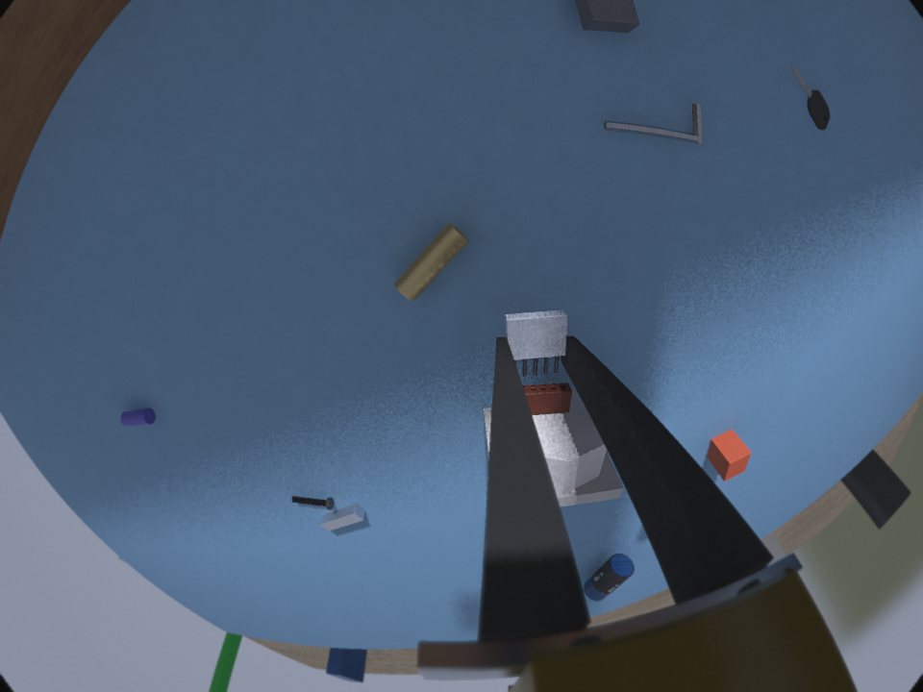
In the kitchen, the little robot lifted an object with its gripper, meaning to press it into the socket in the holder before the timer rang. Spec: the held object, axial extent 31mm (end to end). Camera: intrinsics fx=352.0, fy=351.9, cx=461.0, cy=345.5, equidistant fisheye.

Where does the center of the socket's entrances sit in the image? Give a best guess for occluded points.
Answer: [543, 388]
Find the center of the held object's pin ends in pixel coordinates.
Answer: [535, 374]
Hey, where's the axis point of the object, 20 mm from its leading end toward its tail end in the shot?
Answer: [536, 336]
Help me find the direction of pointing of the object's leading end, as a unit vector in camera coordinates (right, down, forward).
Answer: [0.09, 0.88, 0.47]
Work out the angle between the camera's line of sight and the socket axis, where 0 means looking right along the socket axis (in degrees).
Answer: 57
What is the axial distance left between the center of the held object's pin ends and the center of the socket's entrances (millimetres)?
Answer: 8.9
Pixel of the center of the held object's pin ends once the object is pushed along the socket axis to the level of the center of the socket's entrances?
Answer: [534, 390]
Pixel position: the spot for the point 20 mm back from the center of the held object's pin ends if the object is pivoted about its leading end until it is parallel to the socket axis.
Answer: [537, 335]
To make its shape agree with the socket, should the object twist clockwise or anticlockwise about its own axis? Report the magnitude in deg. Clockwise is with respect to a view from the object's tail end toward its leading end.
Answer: 0°
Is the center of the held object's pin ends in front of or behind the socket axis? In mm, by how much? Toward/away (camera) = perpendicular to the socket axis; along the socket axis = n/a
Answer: 2.1 mm in front
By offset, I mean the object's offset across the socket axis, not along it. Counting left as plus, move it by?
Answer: -4.4 mm
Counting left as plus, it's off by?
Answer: 4.4 mm
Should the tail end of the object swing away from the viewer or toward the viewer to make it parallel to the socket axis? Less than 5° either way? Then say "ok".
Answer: ok
